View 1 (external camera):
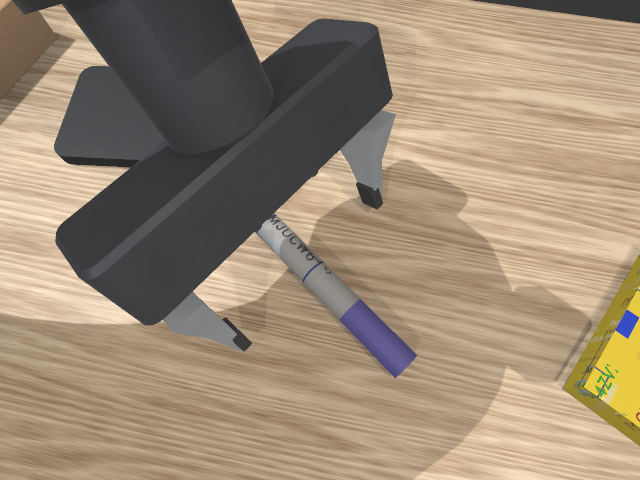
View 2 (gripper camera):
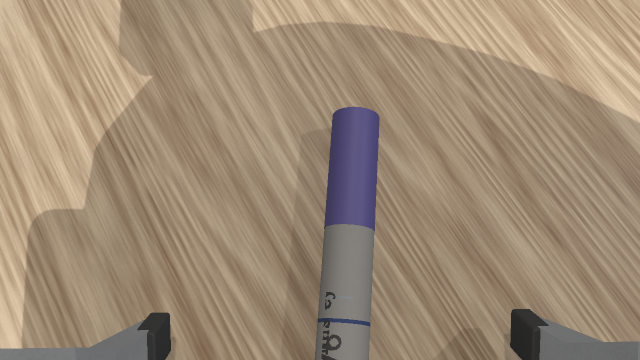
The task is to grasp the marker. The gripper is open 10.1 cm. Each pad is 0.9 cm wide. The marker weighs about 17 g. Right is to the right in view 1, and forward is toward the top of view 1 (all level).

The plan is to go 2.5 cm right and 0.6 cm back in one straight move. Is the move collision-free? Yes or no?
Yes
